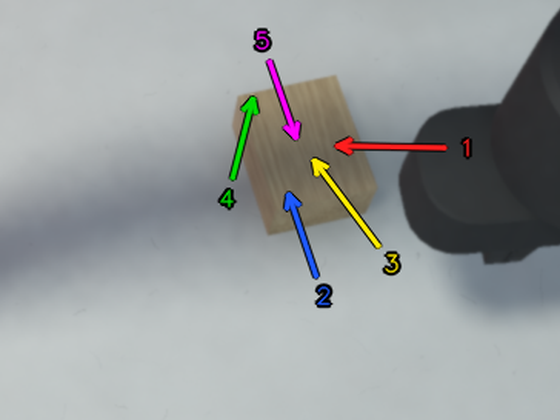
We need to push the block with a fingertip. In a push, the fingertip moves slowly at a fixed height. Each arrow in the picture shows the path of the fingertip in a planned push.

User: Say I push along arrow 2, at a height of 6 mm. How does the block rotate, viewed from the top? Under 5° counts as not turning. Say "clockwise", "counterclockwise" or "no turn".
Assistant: clockwise
